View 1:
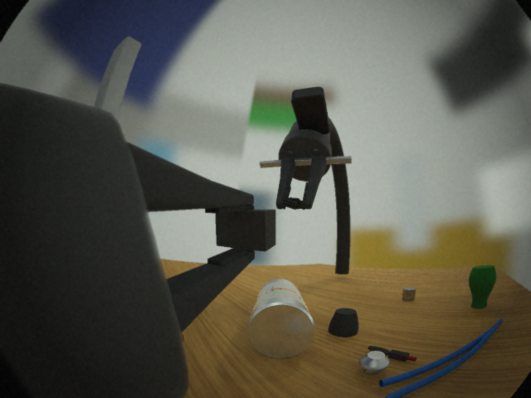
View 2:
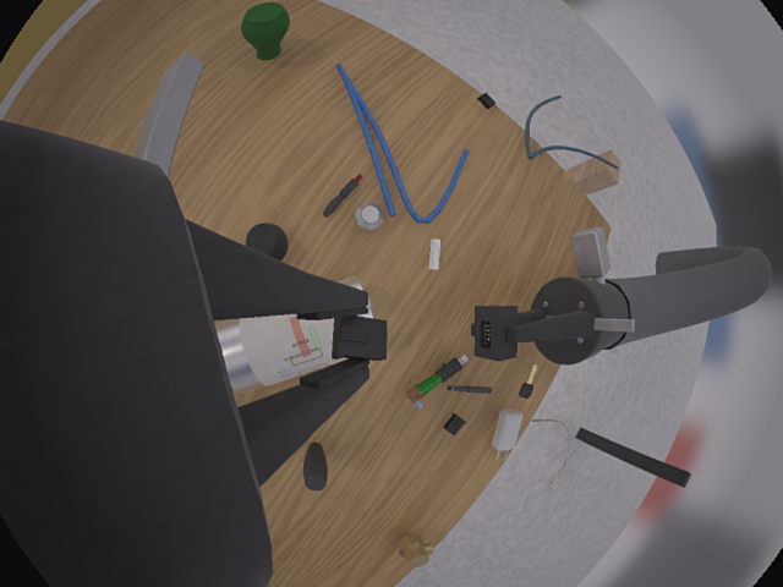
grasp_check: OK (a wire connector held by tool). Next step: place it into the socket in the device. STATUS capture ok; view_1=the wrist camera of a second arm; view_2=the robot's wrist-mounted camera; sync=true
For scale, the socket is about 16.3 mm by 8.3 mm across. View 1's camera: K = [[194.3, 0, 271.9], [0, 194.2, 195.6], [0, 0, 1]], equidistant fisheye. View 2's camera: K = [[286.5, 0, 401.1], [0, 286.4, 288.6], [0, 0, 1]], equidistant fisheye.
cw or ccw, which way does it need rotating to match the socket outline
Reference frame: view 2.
cw
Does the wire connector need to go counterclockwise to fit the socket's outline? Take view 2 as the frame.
No
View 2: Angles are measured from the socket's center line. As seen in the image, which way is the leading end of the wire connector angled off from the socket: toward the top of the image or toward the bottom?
bottom
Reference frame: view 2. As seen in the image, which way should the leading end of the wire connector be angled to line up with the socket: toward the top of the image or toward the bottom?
top
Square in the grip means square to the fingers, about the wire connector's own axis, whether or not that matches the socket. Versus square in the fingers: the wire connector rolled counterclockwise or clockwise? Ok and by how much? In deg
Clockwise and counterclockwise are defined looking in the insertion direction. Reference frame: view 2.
Counterclockwise, 16°
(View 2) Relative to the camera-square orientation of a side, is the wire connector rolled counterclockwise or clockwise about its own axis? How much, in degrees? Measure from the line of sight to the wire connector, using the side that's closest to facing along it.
Counterclockwise, 11°
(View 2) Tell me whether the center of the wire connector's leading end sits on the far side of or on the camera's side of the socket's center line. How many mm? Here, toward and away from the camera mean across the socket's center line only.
Camera's side, 13.8 mm
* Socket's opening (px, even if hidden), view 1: x=250, y=228
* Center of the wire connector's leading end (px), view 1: x=288, y=203
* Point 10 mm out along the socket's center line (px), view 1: x=257, y=225
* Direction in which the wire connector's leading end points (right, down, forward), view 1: [-0.50, 0.00, -0.86]
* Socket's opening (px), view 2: x=485, y=334
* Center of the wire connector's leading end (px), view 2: x=382, y=341
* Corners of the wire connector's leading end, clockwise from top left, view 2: x=379, y=323, x=387, y=320, x=386, y=359, x=378, y=361
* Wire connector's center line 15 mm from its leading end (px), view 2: x=347, y=336
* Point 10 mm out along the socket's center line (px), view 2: x=472, y=336
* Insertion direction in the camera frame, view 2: [0.87, 0.01, 0.49]
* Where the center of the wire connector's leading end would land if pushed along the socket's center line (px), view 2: x=502, y=328
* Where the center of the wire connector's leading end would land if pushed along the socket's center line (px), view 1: x=257, y=206
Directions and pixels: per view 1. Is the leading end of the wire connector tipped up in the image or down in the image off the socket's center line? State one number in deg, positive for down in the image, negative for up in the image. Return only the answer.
-2
